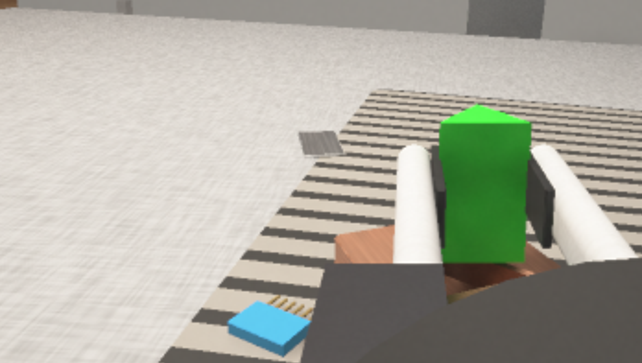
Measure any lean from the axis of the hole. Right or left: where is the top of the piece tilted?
left
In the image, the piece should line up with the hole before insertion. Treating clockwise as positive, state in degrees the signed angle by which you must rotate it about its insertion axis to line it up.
-25.8°
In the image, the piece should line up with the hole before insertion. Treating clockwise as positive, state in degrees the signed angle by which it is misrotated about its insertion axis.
+25.8°
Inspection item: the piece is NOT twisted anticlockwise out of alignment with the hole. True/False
True
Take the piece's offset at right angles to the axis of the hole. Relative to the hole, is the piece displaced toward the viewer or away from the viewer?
Away from the viewer
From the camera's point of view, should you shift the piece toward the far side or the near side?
The near side
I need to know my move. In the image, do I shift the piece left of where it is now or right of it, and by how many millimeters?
Left of it, 2.0 mm
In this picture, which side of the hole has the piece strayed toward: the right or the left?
It has strayed toward the right.
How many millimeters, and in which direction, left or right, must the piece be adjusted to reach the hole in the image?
2.0 mm, left
